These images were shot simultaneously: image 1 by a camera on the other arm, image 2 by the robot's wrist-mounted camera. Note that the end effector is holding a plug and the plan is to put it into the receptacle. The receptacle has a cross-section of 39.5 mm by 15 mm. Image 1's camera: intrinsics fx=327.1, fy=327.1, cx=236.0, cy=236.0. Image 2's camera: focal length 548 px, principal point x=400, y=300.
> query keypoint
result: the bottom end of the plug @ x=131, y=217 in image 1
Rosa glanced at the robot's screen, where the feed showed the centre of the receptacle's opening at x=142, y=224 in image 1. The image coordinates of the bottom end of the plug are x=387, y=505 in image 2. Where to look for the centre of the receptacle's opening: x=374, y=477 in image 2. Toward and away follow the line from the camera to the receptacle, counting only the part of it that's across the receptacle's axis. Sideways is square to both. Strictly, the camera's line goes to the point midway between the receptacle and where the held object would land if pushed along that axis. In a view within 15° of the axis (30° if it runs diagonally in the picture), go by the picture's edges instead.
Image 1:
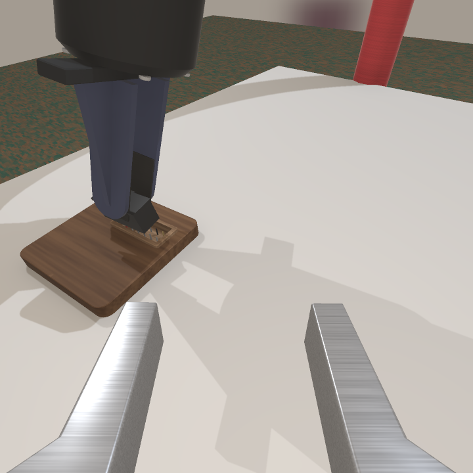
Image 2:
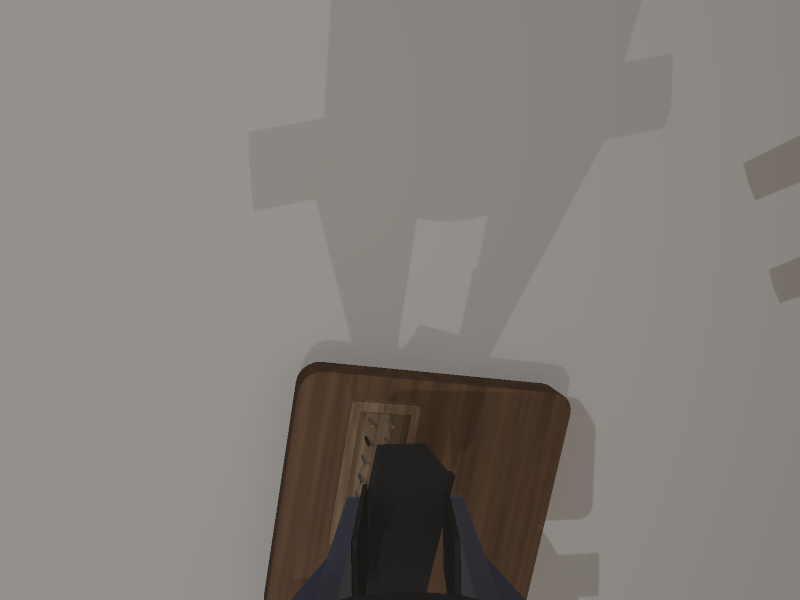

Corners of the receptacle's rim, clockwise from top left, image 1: x=114, y=221, x=130, y=209, x=172, y=228, x=156, y=242
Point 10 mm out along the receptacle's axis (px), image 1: x=139, y=213
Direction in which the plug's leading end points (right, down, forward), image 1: [0.20, 0.65, 0.74]
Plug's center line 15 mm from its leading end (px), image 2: x=408, y=541
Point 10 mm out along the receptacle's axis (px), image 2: x=381, y=496
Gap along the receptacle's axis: 0.7 cm
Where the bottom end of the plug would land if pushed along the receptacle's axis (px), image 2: x=382, y=493
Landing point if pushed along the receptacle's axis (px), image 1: x=134, y=225

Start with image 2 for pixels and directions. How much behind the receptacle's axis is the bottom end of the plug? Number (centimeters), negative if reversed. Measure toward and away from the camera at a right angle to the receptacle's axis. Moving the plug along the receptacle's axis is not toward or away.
0.6

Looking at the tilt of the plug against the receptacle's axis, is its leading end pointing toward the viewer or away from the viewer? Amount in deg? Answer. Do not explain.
Toward, 8°

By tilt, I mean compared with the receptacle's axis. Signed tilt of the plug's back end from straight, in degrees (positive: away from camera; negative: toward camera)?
+8°

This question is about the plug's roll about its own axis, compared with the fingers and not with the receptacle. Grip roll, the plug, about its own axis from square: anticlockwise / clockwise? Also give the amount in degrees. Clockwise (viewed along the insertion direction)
Clockwise, 13°

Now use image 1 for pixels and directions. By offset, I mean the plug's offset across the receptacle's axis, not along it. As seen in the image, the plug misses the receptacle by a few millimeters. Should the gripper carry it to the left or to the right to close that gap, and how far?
To the right, 5 mm
